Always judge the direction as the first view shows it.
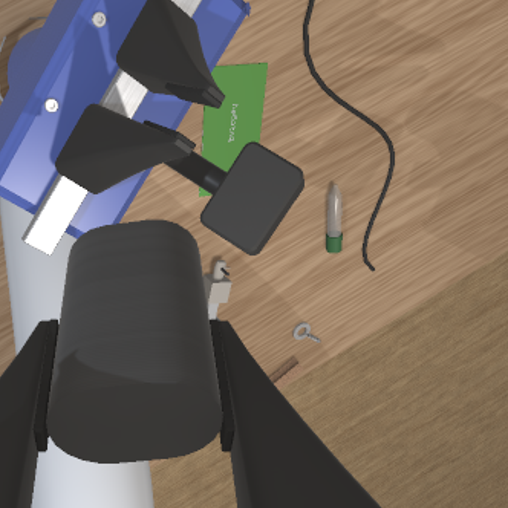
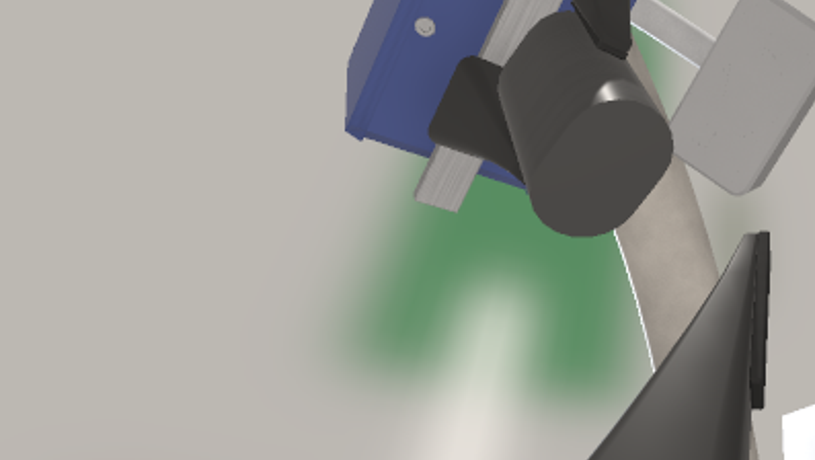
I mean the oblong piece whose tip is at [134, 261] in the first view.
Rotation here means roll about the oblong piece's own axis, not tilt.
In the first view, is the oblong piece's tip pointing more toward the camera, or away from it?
Away

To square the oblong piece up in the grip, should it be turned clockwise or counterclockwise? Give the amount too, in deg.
Clockwise, 8.8 deg

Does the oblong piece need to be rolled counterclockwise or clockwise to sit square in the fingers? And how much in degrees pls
Clockwise, 8.8 deg
